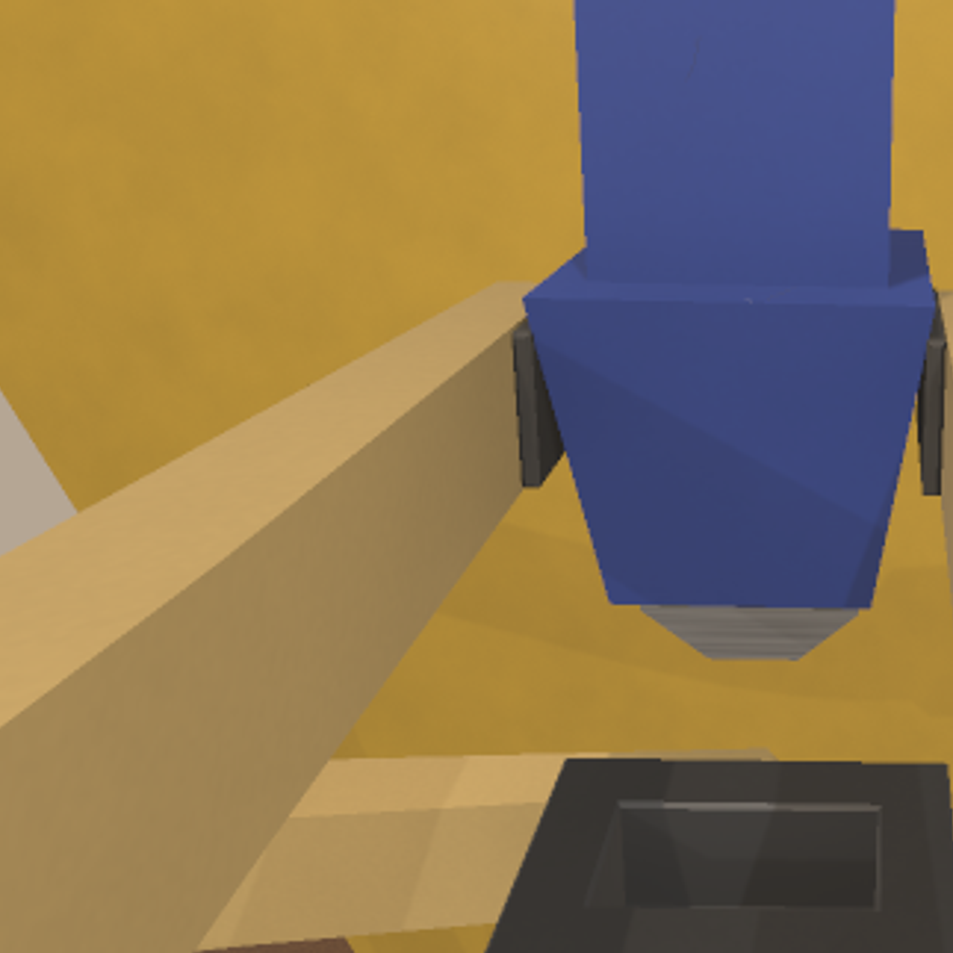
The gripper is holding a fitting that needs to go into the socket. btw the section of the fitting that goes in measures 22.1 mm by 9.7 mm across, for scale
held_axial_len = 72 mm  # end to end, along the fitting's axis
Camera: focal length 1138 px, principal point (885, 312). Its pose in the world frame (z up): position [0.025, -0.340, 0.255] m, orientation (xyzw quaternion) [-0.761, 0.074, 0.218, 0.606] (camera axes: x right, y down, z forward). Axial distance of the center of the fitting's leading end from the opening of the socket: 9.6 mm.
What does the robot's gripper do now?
Move the fitting 1.6 mm to the left and 19.0 mm toward the viewer. Then guide it straight in.
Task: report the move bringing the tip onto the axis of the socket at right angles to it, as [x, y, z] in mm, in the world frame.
[3.2, -18.7, -1.6]
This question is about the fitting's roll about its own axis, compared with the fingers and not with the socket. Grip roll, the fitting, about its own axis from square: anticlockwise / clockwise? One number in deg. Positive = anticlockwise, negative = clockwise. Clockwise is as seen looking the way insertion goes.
0
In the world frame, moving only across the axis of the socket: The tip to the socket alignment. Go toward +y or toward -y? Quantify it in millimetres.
-y, 18.7 mm
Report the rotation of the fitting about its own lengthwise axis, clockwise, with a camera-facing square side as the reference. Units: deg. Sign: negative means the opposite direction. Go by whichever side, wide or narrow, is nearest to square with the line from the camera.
7
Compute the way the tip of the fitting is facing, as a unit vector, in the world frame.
[-0.45, 0.00, -0.90]
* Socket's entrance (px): (741, 852)
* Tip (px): (755, 648)
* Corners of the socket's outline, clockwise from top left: (620, 804), (877, 807), (877, 907), (588, 903)
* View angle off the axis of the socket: 50 deg
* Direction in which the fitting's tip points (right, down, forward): [-0.02, 0.97, 0.26]
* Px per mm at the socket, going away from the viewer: 7.7
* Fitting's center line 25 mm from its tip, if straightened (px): (753, 428)
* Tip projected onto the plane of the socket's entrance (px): (756, 727)
